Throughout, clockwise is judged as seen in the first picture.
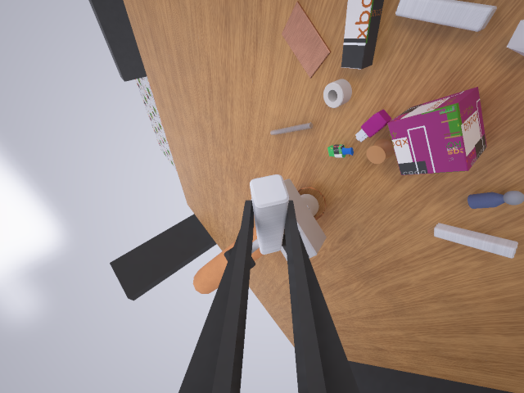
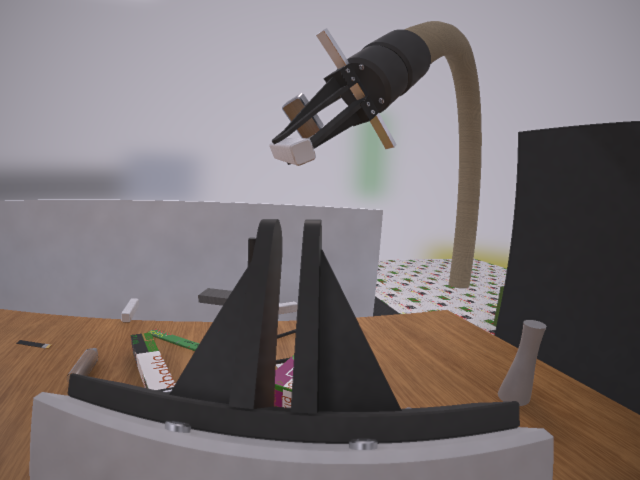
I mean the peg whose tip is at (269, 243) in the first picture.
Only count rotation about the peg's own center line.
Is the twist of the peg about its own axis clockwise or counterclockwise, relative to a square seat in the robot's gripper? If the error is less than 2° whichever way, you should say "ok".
counterclockwise
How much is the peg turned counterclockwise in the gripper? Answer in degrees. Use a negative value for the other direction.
14.1
